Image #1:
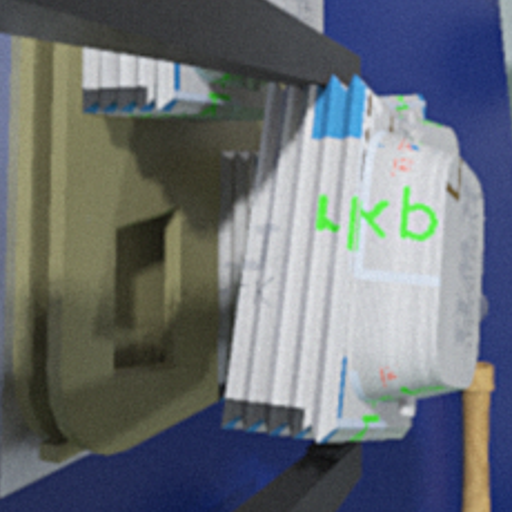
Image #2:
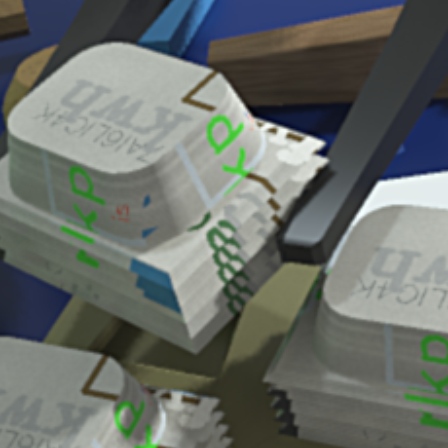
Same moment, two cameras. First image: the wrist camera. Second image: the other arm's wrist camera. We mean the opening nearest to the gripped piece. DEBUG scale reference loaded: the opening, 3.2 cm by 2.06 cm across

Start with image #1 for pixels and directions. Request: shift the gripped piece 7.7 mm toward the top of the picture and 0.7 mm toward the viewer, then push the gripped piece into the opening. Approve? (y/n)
No. That move goes the wrong way. Roll the gripped piece 16° anticlockwise, as seen from its back end. Shift the gripped piece 7.7 mm toward the bottom of the picture and 0.7 mm toward the viewer. Then push it straight in.
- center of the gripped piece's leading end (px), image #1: [263, 261]
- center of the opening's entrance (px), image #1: [149, 293]
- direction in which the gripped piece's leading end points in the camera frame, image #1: [-0.92, 0.02, 0.39]
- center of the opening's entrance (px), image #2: [169, 330]
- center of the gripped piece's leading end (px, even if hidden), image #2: [168, 260]
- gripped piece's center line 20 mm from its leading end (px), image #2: [142, 184]
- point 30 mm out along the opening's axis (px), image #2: [134, 229]
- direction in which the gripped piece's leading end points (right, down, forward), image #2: [0.22, 0.63, 0.75]
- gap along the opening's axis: 24.6 mm
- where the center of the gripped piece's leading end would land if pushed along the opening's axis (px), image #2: [195, 341]
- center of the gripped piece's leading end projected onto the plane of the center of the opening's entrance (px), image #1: [155, 255]

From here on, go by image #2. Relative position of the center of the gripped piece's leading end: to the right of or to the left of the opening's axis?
right
